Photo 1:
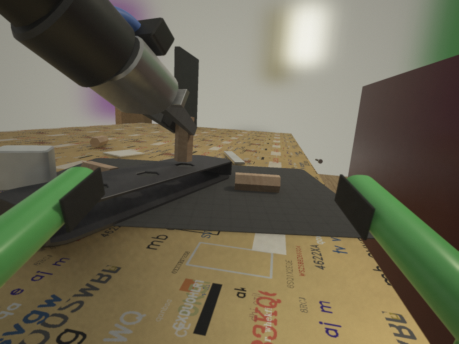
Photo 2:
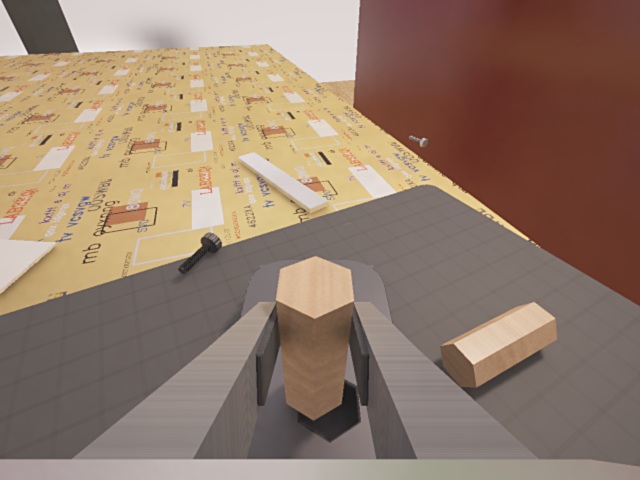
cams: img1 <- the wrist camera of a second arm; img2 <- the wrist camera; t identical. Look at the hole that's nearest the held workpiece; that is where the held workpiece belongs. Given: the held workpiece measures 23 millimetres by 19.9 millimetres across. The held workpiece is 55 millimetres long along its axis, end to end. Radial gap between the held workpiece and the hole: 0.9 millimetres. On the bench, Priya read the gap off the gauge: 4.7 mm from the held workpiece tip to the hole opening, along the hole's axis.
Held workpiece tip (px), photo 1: (183, 160)
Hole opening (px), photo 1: (184, 165)
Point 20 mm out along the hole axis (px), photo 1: (185, 149)
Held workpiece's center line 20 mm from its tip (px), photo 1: (183, 145)
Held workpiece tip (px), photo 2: (314, 388)
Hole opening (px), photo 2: (328, 403)
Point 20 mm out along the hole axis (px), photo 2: (329, 376)
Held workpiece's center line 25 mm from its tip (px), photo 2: (314, 349)
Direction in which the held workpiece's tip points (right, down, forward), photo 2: [-0.02, 0.79, 0.61]
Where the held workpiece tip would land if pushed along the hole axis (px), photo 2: (314, 394)
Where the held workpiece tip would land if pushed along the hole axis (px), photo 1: (183, 164)
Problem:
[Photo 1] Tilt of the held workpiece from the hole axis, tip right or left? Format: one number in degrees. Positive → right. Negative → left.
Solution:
-1
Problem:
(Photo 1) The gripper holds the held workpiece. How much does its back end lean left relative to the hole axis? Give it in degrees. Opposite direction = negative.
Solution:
-1
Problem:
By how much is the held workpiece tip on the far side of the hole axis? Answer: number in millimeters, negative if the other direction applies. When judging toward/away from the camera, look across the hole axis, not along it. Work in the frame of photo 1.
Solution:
6.2
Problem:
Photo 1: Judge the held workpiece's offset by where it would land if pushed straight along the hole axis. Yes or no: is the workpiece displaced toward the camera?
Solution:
No
